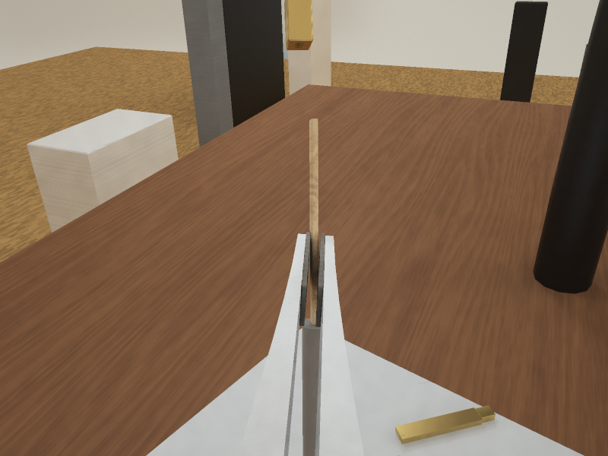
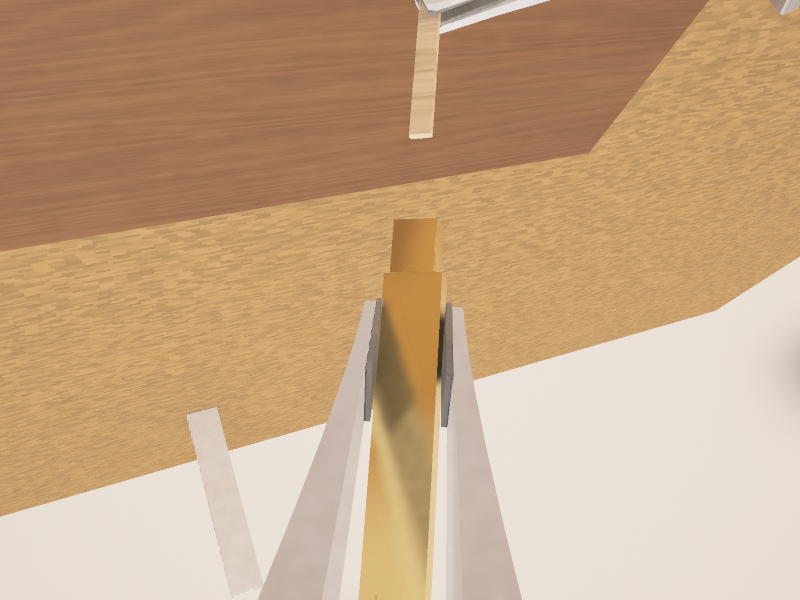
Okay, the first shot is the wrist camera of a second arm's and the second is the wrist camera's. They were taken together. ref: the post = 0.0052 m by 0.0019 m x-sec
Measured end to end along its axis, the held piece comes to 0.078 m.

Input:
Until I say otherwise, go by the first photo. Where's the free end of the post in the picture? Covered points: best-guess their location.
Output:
(313,119)

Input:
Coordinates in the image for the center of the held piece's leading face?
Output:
(299,45)

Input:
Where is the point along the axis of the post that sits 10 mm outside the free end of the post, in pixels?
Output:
(313,81)

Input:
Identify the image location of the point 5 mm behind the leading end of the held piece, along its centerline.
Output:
(298,25)

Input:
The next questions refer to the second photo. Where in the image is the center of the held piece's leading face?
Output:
(419,223)

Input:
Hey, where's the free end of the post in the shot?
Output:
(420,136)

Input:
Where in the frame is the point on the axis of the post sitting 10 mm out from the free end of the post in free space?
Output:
(417,177)

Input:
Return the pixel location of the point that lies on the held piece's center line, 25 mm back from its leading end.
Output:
(411,336)

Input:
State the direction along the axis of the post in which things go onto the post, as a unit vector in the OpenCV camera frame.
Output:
[0.07, -0.95, 0.31]

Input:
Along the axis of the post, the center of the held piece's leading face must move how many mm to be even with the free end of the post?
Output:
19.1 mm

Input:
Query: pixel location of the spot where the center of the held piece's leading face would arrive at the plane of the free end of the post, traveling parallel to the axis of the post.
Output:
(424,144)

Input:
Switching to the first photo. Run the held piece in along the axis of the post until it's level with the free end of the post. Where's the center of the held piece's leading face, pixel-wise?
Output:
(299,119)

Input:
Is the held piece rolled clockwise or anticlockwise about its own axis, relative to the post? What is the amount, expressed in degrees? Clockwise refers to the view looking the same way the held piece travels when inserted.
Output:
1.0° clockwise

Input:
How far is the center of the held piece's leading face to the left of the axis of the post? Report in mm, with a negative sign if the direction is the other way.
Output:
3.7

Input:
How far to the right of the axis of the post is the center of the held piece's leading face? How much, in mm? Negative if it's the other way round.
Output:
-3.7

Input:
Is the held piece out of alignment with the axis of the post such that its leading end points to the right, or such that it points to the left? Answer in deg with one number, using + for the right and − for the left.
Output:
1.4

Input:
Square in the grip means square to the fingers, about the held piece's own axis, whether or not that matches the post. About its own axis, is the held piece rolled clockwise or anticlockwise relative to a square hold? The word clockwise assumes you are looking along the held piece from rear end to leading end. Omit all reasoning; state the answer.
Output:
anticlockwise

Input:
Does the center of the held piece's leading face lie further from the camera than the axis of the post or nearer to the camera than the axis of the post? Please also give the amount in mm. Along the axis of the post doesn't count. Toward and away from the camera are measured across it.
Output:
0.5 mm nearer

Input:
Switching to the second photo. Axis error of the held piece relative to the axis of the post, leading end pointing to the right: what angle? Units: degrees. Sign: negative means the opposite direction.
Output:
-0.5
